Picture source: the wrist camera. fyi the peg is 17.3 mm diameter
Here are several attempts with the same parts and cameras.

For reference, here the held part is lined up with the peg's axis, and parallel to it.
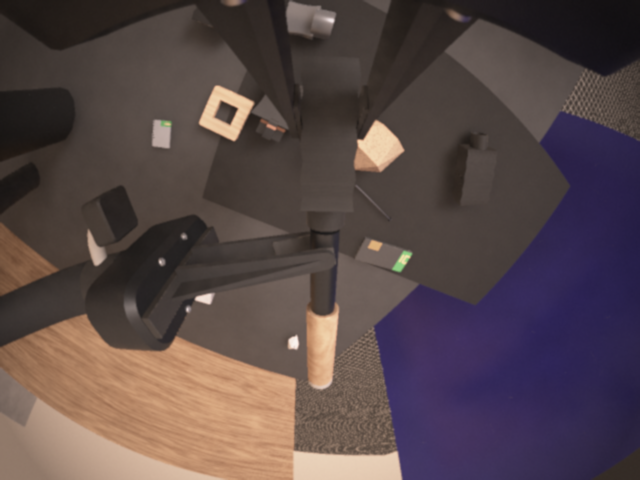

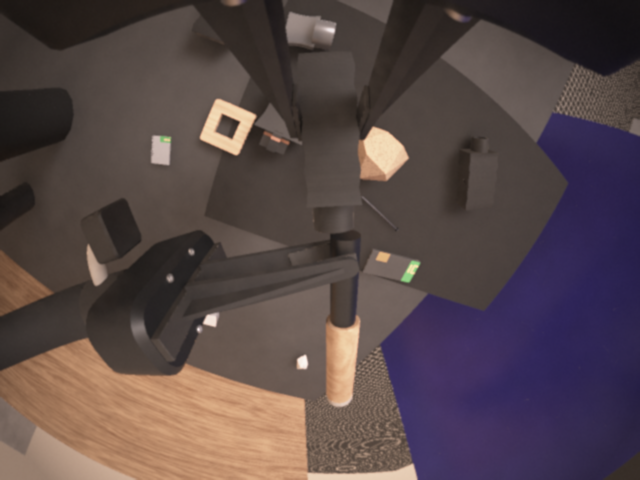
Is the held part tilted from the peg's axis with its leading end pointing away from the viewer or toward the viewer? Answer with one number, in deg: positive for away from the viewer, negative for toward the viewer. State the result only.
-4
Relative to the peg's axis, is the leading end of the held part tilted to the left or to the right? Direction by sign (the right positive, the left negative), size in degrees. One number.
3
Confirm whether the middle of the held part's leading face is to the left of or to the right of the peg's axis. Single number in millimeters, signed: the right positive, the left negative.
-6.4
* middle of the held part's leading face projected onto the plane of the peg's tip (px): (333, 235)
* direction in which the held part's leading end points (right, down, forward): [0.06, 0.94, 0.33]

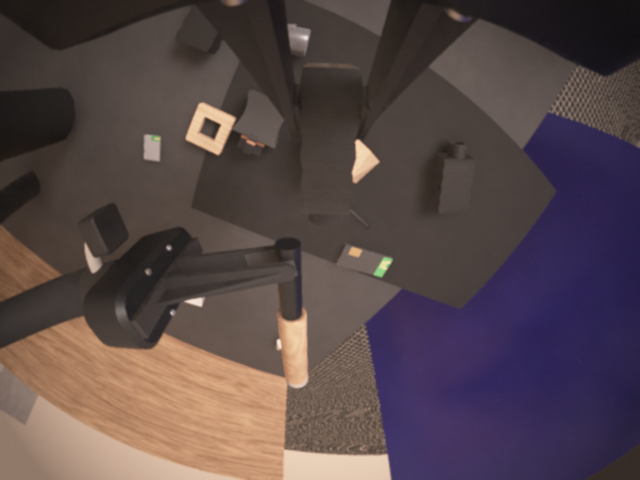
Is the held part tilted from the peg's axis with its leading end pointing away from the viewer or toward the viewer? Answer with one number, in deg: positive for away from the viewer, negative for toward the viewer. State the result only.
12
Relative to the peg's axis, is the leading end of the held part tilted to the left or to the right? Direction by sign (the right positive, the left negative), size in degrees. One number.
0
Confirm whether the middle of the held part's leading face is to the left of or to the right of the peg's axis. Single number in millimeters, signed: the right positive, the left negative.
23.1
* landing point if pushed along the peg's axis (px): (323, 243)
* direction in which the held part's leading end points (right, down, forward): [-0.02, 0.76, 0.65]

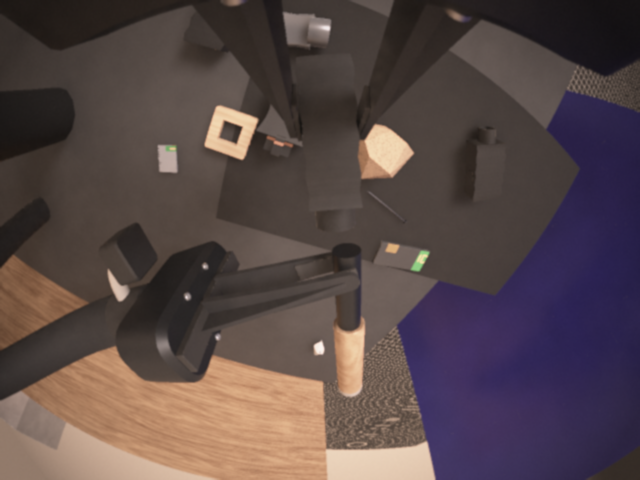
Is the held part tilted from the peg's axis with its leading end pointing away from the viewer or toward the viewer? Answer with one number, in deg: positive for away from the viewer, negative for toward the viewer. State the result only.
-4
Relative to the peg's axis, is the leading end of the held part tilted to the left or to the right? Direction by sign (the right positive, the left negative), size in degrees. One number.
0
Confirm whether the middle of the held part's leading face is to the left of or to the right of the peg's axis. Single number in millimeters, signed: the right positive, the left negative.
-5.3
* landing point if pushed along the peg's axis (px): (337, 249)
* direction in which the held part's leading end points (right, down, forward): [0.08, 0.90, 0.42]

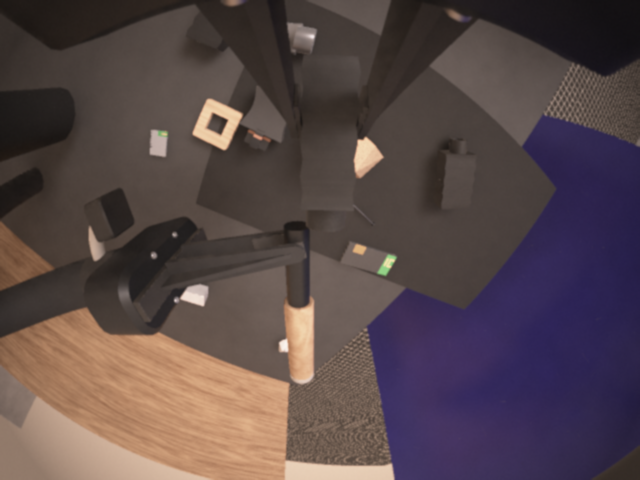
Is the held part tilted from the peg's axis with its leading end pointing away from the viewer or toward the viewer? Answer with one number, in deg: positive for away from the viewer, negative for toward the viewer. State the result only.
0
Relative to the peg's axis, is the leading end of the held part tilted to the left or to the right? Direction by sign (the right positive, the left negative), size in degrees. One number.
0
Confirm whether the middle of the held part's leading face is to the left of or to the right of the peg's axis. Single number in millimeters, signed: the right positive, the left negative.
17.2
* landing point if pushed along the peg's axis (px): (324, 238)
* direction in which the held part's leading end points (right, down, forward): [-0.02, 0.90, 0.44]

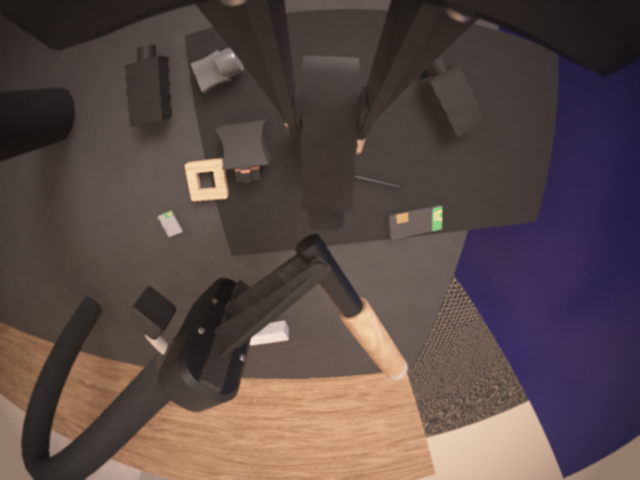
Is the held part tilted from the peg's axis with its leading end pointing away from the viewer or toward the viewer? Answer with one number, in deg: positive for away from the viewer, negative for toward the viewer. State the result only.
9
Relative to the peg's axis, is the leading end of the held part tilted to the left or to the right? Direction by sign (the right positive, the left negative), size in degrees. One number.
-30
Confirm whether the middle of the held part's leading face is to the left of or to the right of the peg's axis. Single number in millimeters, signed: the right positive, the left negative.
15.2
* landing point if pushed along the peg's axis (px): (330, 231)
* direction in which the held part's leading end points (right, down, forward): [-0.02, 0.88, 0.48]

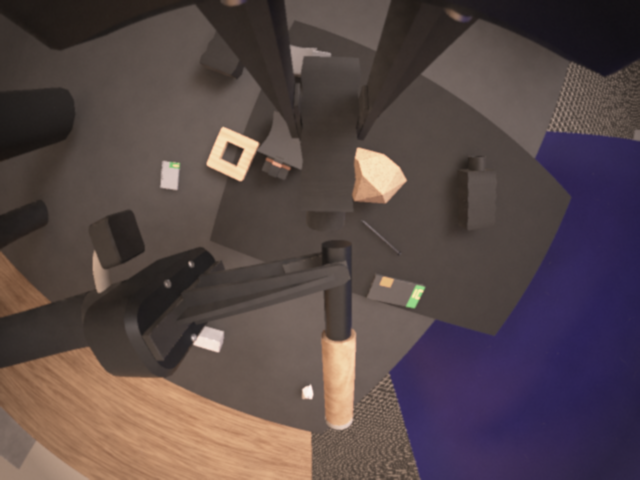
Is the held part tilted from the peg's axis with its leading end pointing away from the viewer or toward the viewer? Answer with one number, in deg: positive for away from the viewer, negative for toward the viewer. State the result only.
13
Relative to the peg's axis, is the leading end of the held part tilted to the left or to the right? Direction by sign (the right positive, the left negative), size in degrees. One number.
-4
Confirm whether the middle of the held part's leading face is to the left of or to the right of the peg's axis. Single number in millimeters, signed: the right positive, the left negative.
-6.0
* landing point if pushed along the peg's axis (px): (326, 242)
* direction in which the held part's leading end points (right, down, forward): [-0.02, 0.88, 0.48]

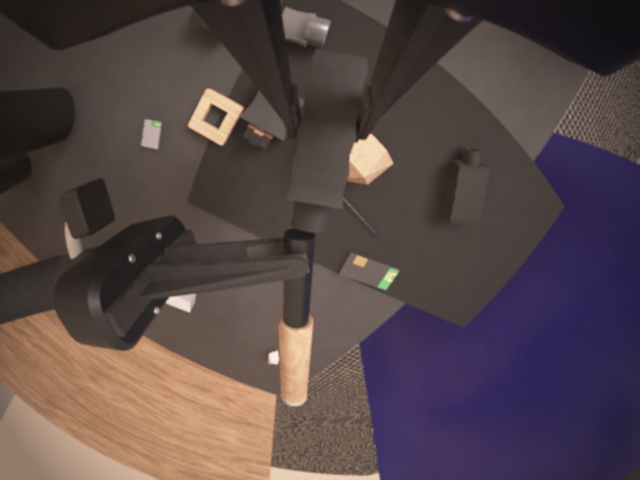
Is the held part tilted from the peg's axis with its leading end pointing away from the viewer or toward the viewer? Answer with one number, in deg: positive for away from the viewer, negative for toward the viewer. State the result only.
-6
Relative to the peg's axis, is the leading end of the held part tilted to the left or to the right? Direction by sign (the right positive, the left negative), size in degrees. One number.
-6
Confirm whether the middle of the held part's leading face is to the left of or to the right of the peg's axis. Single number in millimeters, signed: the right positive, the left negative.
5.3
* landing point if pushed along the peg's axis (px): (309, 234)
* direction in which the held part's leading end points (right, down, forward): [-0.17, 0.94, 0.31]
